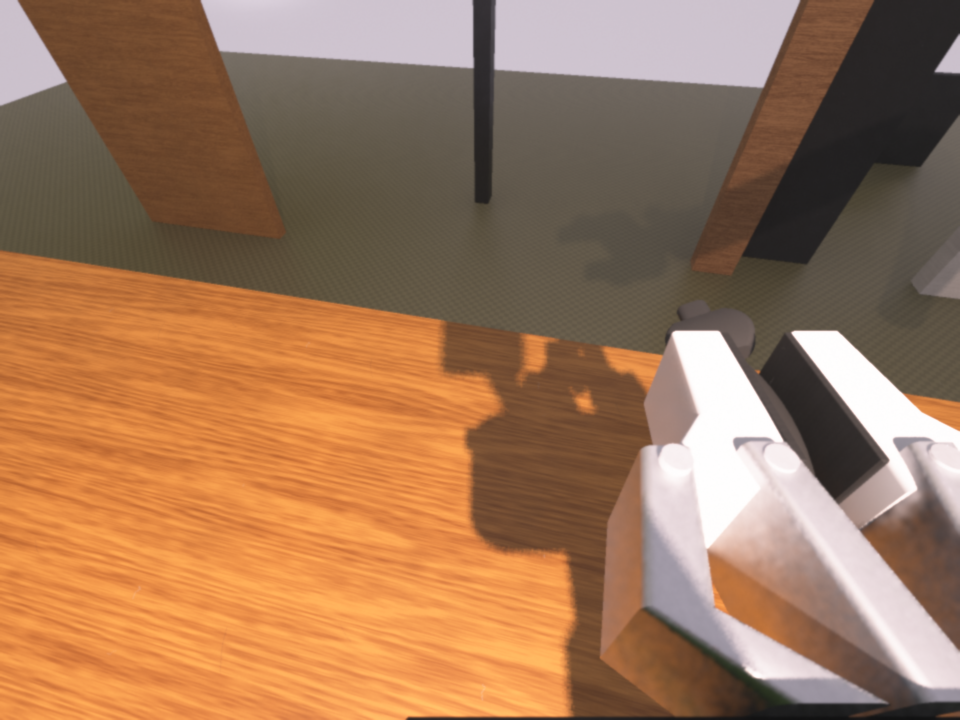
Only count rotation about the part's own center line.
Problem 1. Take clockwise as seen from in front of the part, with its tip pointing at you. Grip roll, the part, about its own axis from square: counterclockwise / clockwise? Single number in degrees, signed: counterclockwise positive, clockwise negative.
-25
